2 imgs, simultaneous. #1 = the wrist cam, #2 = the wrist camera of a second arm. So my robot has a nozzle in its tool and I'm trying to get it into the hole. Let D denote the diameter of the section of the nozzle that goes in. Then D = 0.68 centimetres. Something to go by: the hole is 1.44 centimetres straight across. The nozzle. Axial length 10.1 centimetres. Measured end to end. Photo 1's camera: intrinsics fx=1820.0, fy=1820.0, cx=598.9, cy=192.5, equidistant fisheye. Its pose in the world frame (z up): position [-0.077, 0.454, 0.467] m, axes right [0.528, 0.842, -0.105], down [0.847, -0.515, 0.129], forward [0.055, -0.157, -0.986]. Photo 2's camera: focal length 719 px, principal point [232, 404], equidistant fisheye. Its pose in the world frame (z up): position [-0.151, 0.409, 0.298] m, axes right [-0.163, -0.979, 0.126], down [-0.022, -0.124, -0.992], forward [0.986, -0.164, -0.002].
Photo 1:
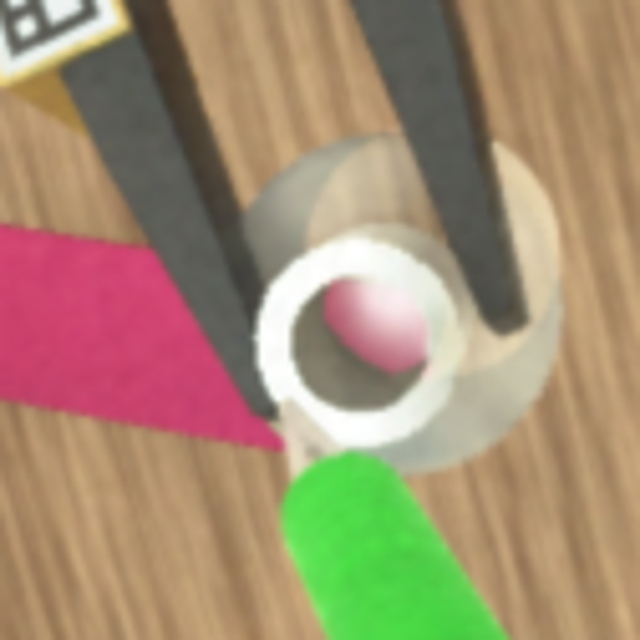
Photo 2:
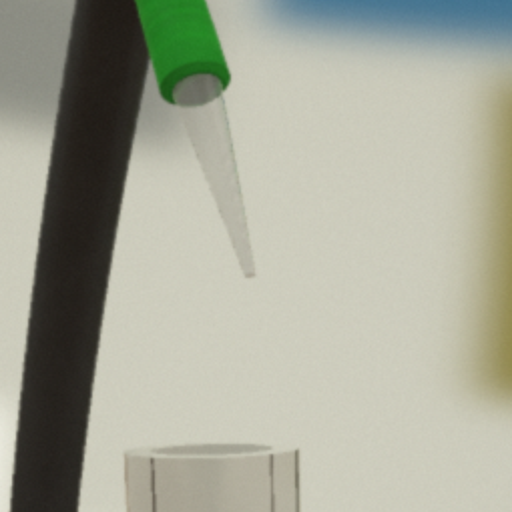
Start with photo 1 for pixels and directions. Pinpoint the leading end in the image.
[286, 403]
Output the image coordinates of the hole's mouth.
[359, 344]
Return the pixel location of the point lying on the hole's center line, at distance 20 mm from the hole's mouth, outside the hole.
[335, 373]
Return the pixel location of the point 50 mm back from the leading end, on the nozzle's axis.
[404, 620]
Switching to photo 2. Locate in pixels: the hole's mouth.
[211, 449]
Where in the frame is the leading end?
[250, 275]
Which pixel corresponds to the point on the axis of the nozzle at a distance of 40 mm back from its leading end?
[179, 32]
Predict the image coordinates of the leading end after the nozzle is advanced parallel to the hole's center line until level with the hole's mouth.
[254, 447]
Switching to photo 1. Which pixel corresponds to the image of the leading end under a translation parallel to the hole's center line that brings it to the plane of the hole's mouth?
[315, 370]
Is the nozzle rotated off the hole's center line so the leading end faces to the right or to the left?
left
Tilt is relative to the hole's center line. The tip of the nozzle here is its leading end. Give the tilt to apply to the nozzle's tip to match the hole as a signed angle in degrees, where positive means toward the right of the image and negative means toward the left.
+17°
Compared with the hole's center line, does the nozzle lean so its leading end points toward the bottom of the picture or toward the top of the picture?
up
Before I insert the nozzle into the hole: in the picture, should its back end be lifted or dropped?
Lifted
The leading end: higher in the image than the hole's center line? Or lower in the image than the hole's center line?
lower
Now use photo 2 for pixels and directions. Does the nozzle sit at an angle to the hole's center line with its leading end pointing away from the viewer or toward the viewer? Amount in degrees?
toward, 14 degrees
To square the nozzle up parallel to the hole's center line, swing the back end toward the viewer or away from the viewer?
toward
